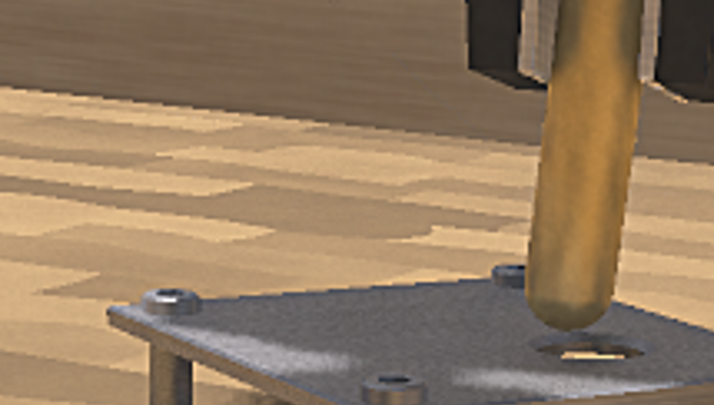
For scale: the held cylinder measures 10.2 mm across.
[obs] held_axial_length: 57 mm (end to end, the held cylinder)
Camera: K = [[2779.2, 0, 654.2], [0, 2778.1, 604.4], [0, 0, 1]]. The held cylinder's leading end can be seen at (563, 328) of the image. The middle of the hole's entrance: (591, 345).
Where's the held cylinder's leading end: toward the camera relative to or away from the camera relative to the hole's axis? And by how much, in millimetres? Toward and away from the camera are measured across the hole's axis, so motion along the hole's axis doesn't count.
toward, 2 mm

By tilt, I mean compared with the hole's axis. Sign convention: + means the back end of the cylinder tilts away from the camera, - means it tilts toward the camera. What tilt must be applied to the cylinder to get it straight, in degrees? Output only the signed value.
+4

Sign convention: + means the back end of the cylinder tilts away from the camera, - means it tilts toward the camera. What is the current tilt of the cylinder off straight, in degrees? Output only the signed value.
-4

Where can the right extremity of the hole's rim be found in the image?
(648, 348)

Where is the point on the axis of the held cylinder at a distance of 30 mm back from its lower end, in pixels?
(598, 64)

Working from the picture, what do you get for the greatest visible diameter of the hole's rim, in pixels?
113 px

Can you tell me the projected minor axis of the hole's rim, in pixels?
23 px

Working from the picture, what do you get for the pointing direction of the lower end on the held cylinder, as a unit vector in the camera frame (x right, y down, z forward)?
[-0.14, 0.93, 0.35]

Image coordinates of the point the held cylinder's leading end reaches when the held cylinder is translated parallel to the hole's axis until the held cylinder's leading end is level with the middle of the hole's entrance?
(562, 347)
